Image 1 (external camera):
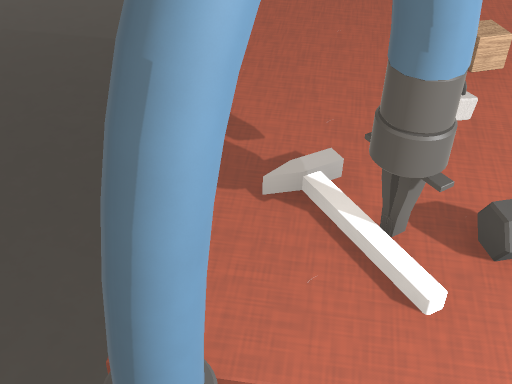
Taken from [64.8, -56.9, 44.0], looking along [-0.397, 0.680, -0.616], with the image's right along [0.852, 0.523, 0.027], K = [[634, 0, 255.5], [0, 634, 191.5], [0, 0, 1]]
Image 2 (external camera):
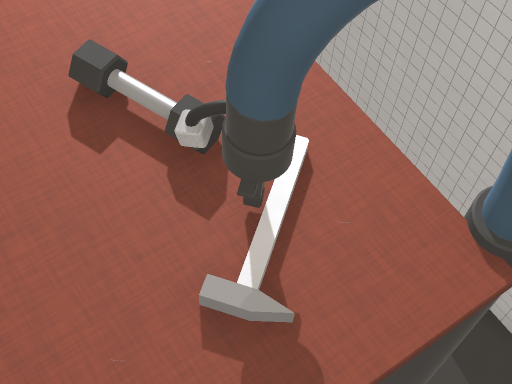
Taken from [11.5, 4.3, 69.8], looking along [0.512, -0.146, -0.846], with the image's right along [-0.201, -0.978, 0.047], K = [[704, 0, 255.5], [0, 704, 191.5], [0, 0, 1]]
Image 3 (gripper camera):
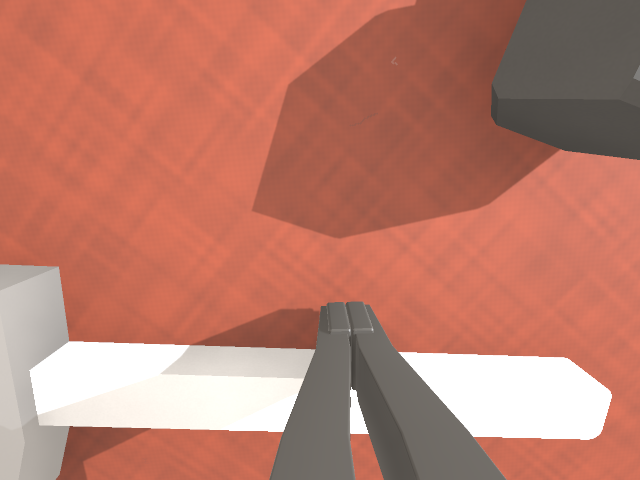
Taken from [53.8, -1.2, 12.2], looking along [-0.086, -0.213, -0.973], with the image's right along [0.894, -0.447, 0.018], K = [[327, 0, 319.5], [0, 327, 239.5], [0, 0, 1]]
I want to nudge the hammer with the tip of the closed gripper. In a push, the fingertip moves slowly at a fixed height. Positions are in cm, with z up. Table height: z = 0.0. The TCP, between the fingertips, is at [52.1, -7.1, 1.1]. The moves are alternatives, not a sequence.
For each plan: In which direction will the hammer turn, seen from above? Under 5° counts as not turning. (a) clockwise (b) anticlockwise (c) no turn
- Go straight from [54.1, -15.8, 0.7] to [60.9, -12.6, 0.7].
b
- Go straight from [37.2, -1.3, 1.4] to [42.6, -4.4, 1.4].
c
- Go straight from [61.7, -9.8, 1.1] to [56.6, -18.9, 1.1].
a
